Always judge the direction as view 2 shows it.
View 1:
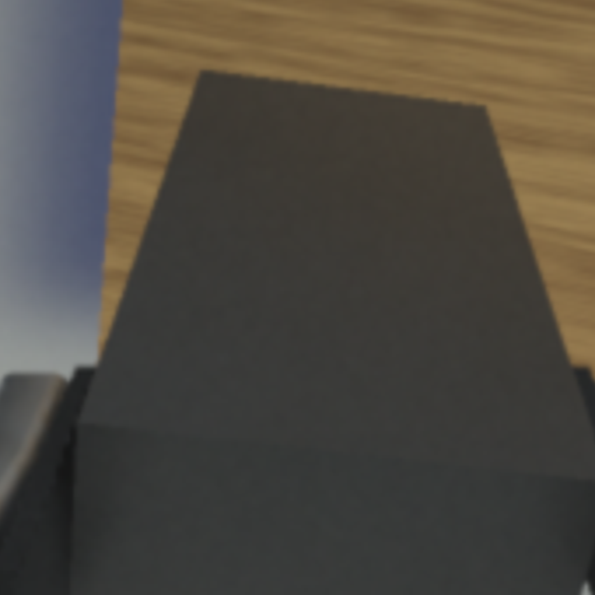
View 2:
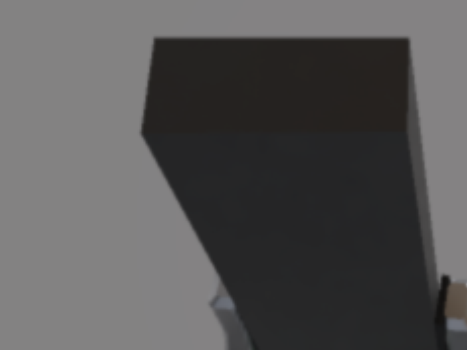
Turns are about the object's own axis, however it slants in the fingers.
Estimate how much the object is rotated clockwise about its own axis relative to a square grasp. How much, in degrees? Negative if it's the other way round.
-7
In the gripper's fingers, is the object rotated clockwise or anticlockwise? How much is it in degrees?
7° anticlockwise
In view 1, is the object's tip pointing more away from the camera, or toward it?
Away
